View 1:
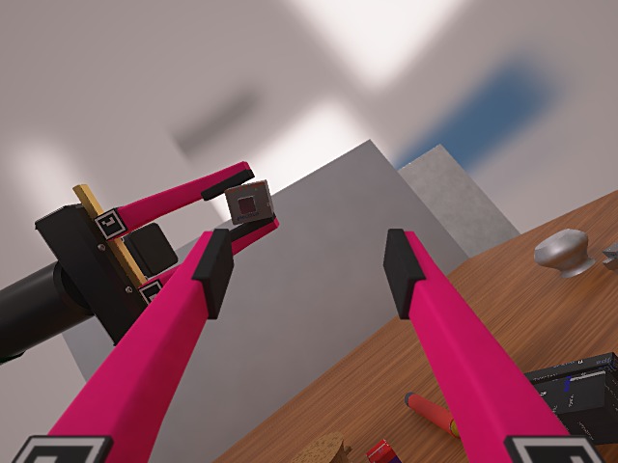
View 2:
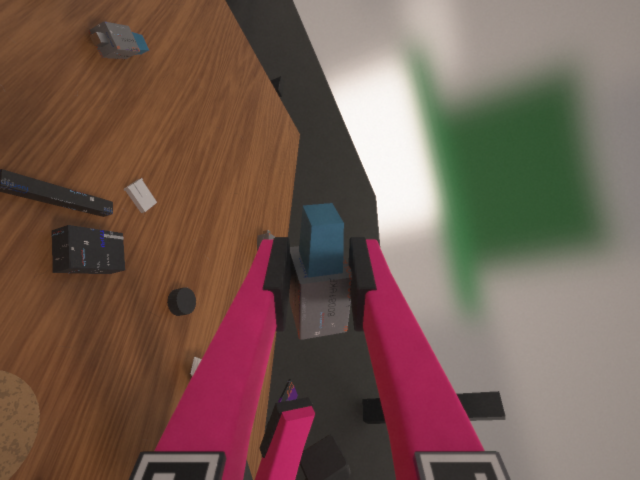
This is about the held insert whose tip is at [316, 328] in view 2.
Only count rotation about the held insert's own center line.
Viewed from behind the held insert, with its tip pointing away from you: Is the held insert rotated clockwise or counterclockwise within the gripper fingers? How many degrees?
14° counterclockwise
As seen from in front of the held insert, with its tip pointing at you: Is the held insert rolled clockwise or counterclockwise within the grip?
clockwise
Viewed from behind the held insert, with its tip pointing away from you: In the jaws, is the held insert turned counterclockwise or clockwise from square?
counterclockwise
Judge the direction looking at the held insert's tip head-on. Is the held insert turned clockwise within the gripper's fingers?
yes
